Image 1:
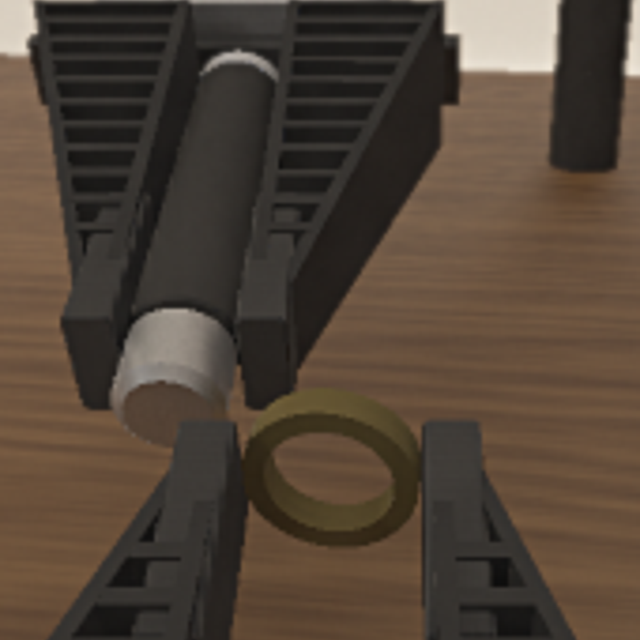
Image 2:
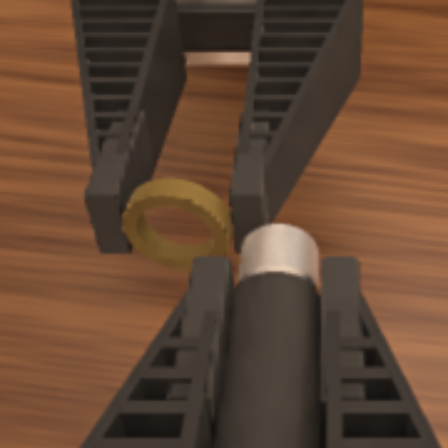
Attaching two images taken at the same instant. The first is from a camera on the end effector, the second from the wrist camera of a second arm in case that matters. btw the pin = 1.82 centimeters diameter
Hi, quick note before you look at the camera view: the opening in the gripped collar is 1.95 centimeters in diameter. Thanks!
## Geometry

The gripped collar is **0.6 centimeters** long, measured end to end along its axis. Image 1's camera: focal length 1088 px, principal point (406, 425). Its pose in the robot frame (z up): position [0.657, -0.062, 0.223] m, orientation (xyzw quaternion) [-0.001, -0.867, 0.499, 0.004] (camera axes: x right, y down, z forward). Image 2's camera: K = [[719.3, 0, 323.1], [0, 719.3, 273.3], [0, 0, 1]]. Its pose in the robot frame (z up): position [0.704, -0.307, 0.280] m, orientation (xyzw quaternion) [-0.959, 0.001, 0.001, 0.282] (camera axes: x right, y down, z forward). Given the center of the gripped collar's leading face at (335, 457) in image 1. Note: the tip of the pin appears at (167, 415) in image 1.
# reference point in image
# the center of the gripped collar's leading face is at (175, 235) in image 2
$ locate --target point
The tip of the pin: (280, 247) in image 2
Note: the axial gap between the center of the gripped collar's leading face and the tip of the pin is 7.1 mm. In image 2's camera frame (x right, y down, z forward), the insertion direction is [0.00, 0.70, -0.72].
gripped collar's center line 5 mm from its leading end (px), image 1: (330, 479)
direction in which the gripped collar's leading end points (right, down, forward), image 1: [0.12, -0.63, 0.77]
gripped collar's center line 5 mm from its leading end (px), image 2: (180, 221)
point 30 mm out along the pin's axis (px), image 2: (285, 172)
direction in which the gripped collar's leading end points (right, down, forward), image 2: [-0.12, 0.74, -0.66]
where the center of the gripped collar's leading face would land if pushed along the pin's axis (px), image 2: (171, 254)
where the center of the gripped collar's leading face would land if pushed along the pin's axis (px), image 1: (337, 425)

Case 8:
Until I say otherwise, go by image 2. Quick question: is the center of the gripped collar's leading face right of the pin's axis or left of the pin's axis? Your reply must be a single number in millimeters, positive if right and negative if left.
-25

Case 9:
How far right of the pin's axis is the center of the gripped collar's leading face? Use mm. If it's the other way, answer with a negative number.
-25

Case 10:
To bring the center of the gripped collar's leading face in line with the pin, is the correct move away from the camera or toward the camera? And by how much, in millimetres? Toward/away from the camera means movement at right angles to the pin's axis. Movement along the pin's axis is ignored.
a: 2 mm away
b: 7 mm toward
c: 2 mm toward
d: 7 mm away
b

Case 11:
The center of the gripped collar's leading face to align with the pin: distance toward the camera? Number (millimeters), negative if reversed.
7

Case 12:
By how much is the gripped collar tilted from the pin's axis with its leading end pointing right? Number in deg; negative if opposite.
-6

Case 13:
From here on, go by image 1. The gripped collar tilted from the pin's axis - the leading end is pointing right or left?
right

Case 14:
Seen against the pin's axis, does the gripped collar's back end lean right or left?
left
